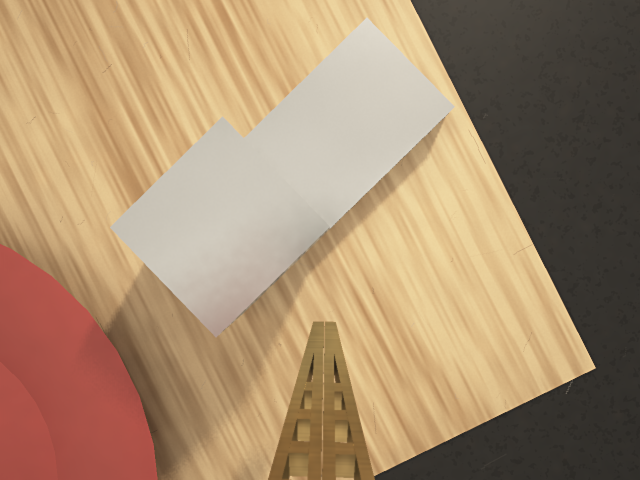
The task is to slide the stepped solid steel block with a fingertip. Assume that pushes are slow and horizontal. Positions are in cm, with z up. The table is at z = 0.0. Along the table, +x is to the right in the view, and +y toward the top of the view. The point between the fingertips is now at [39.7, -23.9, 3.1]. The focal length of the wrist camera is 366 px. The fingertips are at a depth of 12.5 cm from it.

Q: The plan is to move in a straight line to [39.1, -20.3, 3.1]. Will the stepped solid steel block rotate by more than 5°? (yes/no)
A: yes
